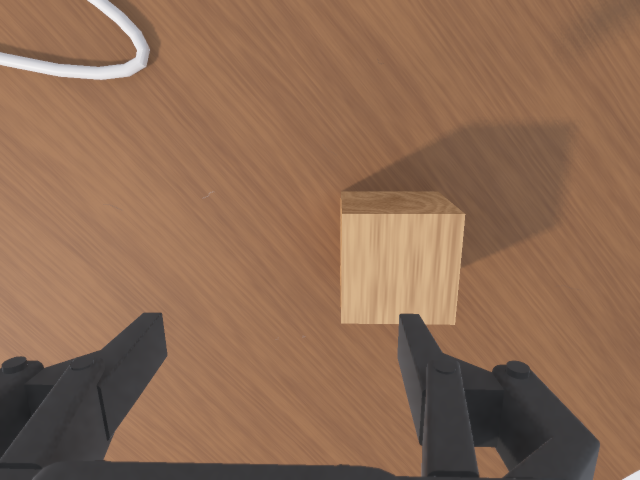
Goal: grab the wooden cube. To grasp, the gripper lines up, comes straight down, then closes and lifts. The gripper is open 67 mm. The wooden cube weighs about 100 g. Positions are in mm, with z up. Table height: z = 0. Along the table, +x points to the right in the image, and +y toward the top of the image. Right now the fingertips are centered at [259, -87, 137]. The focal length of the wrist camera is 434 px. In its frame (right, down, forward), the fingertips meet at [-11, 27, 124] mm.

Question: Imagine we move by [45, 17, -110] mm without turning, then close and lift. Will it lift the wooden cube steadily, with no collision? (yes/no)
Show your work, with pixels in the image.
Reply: Open fingertips: [327, 200] and [458, 199]
Their height above the table: 26 mm
Way in: clear.
The fingers overlap it by 29 mm from their tips.
Width at the pads: 55 mm
Once gripped, the pads press on it head-on.
Weight: about 100 g
Center of mass: [393, 252], 26 mm horizontally from the middle of where it's gripped
The pads can hold that.
Answer: yes
